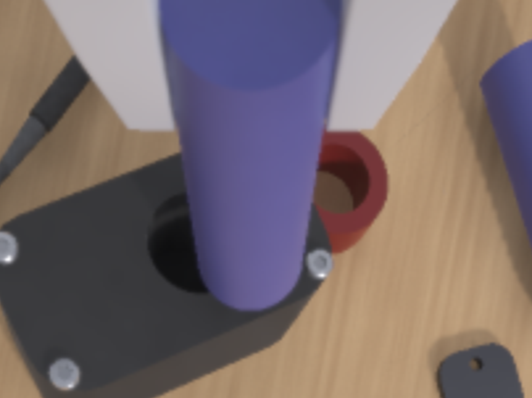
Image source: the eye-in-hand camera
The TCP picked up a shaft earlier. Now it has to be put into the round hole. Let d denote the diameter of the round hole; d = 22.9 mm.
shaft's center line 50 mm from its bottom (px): (250, 115)
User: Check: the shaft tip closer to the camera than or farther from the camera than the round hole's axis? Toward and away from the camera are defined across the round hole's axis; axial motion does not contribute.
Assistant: closer
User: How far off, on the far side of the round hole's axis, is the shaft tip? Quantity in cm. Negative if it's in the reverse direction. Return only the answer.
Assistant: -0.26
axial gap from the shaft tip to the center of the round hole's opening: 0.91 cm
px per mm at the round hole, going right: 4.5
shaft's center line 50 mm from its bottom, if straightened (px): (311, 122)
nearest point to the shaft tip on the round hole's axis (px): (202, 224)
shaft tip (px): (250, 258)
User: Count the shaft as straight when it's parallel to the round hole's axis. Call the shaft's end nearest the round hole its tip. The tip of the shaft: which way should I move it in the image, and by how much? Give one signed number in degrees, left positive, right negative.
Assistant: 10°
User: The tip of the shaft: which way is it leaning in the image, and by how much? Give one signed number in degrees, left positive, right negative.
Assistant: -10°
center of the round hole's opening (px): (197, 243)
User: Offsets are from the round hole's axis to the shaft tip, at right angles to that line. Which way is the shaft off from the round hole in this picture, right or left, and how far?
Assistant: Right, 11.9 mm
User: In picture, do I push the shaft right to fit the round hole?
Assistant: No
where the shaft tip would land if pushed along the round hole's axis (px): (242, 275)
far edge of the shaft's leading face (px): (267, 209)
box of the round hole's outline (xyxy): [146, 192, 247, 293]
